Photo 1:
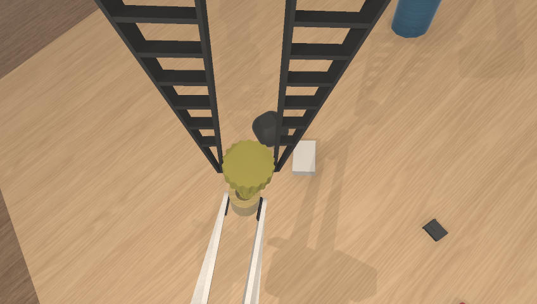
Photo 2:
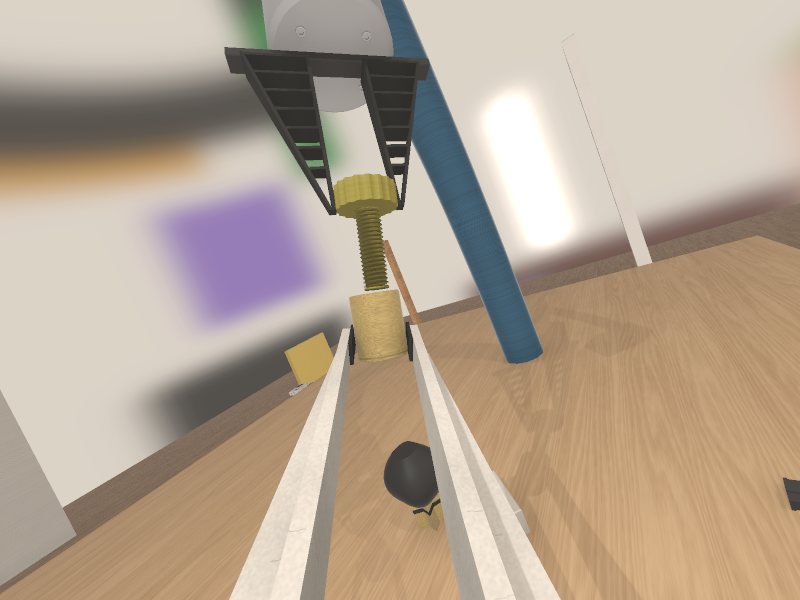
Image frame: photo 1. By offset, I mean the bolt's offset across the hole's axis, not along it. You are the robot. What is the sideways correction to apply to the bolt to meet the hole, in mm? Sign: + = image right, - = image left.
-1.6 mm
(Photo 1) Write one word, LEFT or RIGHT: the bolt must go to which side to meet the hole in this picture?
LEFT
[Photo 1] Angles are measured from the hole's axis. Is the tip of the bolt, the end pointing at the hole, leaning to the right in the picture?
No
